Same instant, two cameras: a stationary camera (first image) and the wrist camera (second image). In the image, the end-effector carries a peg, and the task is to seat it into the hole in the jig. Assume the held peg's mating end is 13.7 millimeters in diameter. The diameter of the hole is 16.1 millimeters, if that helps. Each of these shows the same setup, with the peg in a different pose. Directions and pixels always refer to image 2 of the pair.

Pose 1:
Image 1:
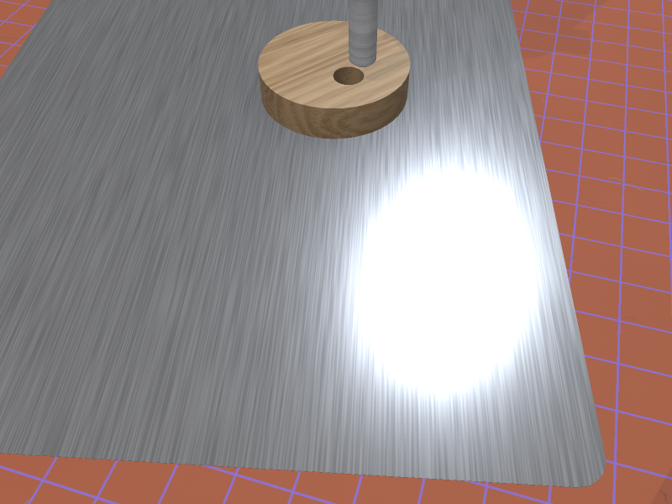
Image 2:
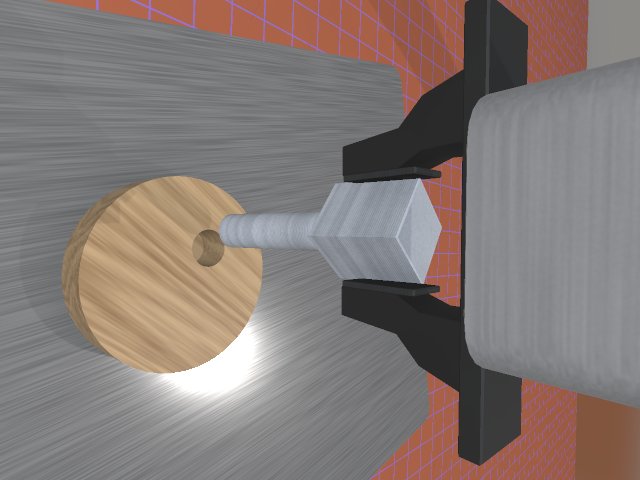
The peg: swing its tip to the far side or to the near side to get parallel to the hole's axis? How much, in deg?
5° to the far side
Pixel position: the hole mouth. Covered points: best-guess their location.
(208, 248)

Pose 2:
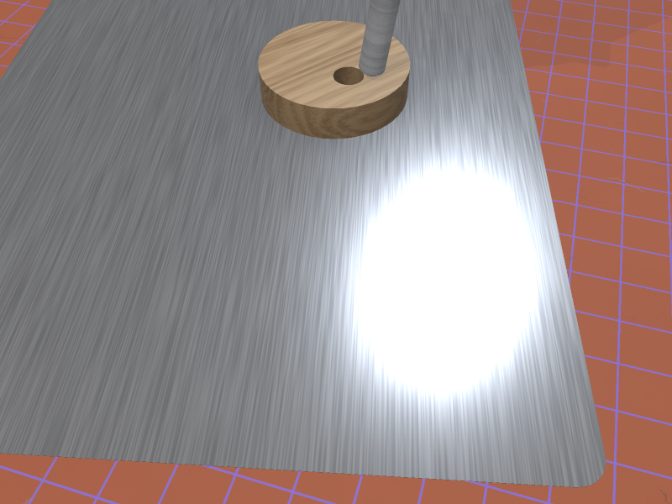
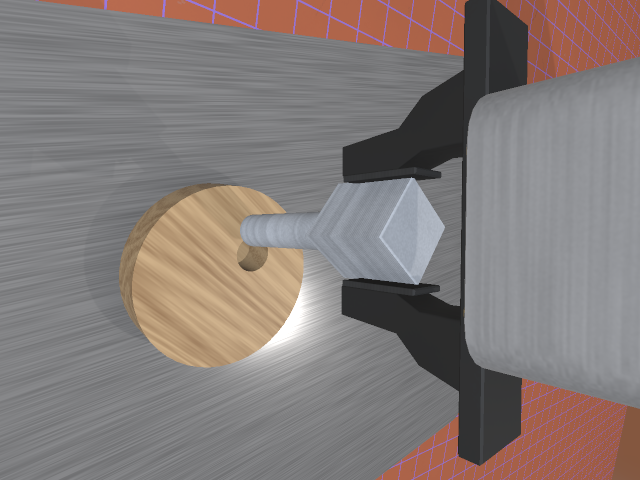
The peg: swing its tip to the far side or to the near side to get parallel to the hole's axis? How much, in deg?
0°
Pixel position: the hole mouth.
(252, 254)

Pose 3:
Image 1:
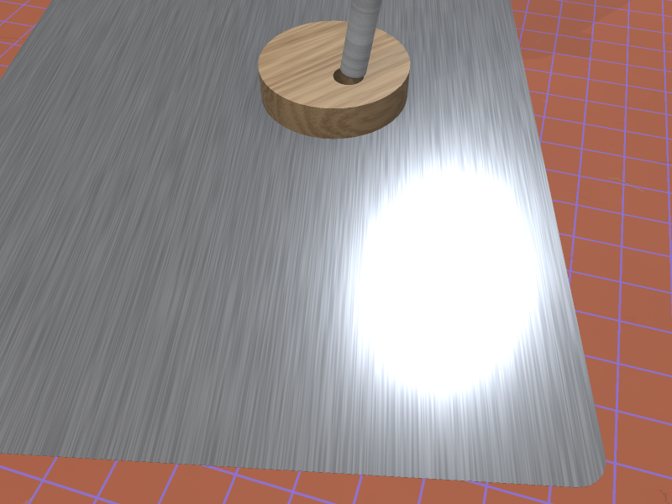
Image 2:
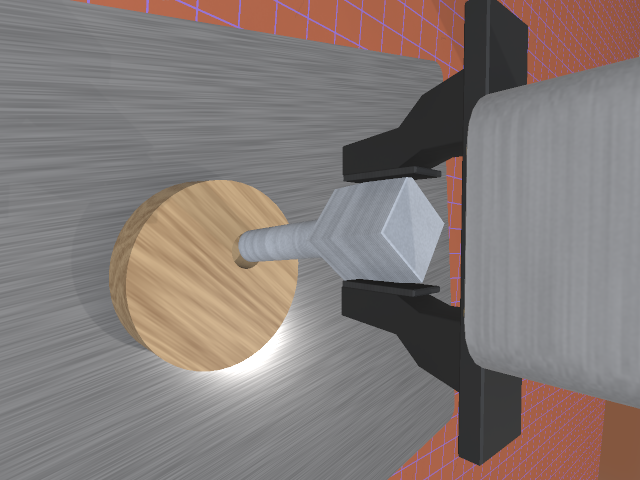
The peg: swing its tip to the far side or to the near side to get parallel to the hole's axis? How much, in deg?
2° to the near side
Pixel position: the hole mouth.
(247, 250)

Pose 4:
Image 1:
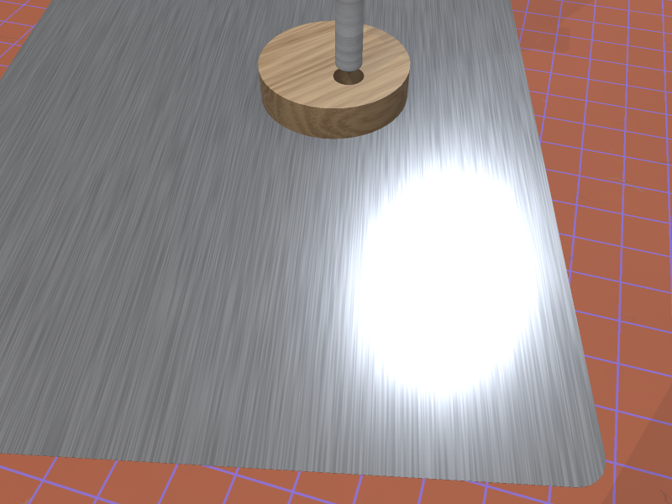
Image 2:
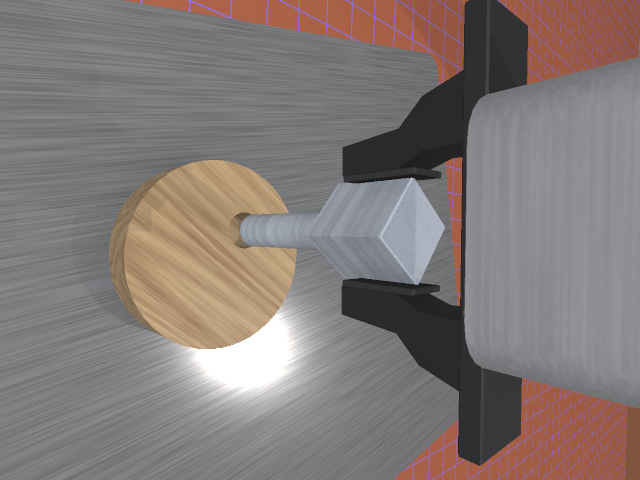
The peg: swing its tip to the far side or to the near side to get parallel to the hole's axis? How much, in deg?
0°
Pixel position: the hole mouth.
(244, 230)
